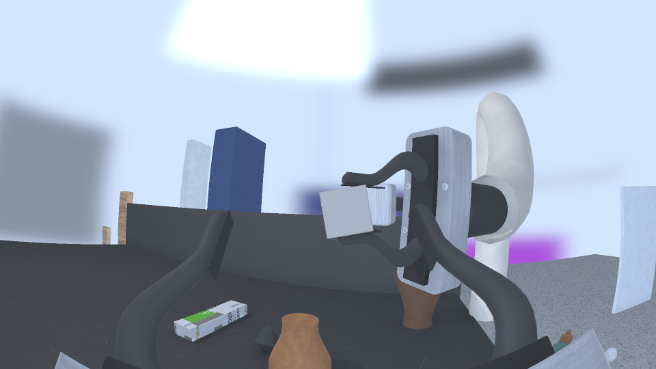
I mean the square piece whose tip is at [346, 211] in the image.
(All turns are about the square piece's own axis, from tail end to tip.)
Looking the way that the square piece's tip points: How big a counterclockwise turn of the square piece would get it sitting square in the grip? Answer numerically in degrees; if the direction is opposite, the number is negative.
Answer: +13
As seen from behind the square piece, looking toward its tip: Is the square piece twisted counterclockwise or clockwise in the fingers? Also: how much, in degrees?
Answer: clockwise, 13 degrees
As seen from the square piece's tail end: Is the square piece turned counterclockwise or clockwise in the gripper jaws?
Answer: clockwise
